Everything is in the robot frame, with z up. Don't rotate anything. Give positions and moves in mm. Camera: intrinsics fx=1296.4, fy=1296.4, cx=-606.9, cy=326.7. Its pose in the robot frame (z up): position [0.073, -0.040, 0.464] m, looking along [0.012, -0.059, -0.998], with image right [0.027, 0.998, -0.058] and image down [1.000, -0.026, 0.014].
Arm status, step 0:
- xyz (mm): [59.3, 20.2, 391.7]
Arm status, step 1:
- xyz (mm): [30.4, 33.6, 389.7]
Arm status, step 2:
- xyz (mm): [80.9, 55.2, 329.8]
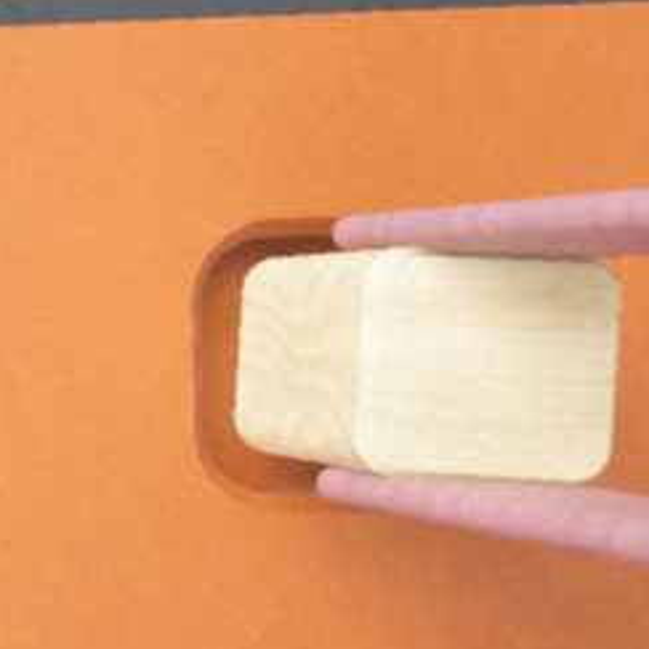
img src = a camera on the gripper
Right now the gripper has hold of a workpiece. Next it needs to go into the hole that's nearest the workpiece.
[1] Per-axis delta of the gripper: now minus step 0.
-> [21.6, 35.0, -61.9]
